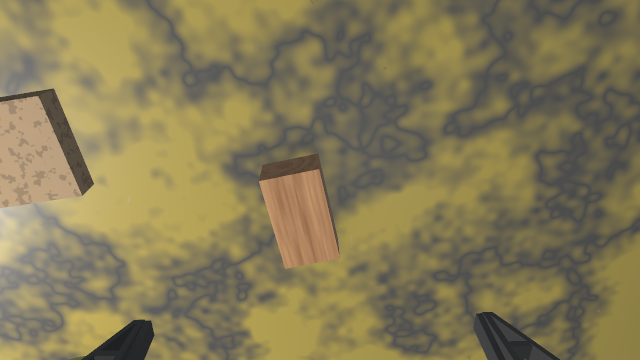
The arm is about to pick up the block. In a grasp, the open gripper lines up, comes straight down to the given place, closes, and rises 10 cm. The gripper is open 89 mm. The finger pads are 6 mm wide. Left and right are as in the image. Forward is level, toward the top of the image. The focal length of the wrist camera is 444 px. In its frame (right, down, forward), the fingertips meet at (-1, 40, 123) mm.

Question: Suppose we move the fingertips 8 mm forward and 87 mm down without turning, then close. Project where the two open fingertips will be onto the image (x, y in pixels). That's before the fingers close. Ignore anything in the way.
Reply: (212, 170) and (412, 167)

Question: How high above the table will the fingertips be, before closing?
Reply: 7 mm

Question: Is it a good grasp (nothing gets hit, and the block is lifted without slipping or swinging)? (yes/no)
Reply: yes

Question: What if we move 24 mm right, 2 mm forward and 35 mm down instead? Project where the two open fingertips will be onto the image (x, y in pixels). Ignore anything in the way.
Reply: (254, 249) and (509, 244)

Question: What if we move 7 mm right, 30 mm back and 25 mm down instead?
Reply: (209, 340) and (457, 334)
